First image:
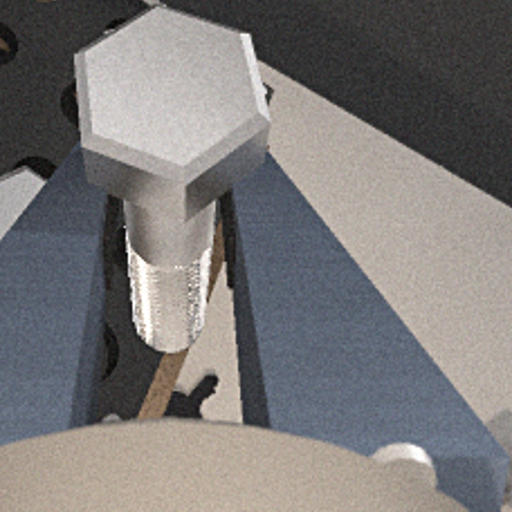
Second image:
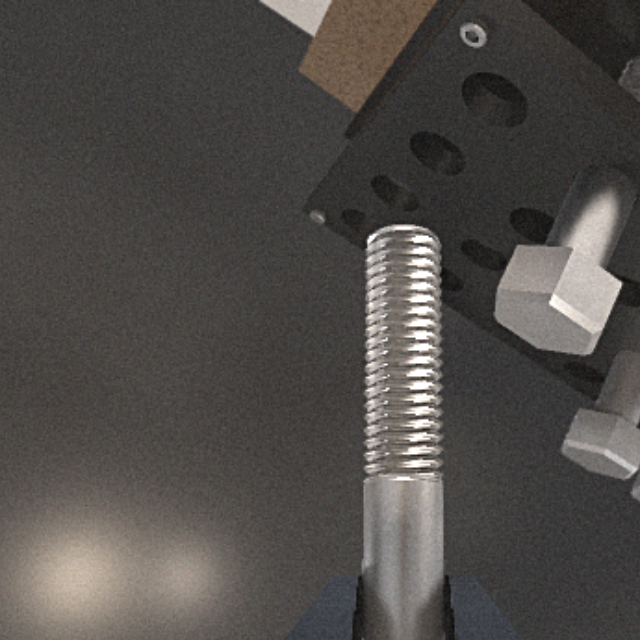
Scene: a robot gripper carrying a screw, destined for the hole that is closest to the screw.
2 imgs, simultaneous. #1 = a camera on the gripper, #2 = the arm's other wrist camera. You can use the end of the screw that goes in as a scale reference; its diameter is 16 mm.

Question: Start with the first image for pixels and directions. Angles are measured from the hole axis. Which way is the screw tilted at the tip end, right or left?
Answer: Right
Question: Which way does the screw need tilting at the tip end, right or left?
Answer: Left
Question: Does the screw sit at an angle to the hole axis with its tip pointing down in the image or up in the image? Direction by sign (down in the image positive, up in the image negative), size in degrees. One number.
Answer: 1
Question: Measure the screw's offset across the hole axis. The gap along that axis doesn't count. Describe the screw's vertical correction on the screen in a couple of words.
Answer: Move it up
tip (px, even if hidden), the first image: (169, 317)
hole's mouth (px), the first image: (89, 349)
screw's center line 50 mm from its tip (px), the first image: (169, 229)
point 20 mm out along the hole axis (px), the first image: (119, 329)
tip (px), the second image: (403, 241)
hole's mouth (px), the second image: (494, 100)
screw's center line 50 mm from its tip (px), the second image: (403, 474)
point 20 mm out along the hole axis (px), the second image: (458, 172)
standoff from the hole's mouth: 0.0413 m
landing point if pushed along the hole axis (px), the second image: (481, 88)
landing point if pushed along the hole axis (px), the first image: (101, 360)
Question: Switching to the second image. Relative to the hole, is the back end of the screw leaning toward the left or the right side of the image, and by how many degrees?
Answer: Toward the right side, 25 degrees
